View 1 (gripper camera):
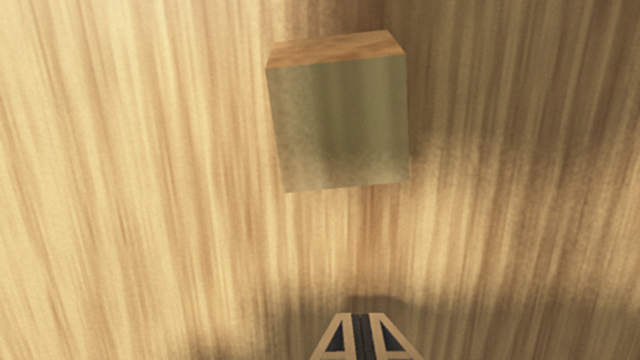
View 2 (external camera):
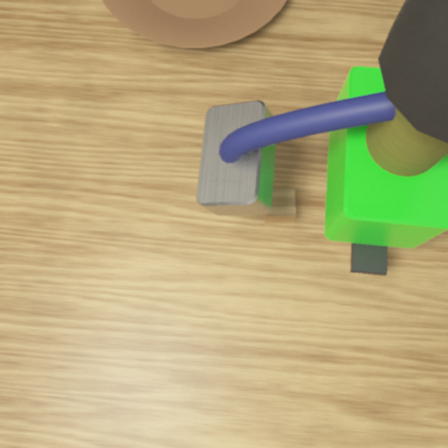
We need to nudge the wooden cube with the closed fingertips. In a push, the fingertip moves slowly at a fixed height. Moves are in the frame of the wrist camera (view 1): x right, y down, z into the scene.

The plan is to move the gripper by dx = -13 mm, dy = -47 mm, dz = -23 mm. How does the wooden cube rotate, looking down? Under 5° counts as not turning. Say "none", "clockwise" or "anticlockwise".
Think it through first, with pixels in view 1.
The push goes from (358, 332) to (297, 109).
In view 1, it goes mostly up.
The center of mass is at (338, 107).
The push's line passes left of the center of mass.
Pushing up, left of the center of mass, turns it clockwise.
Answer: clockwise
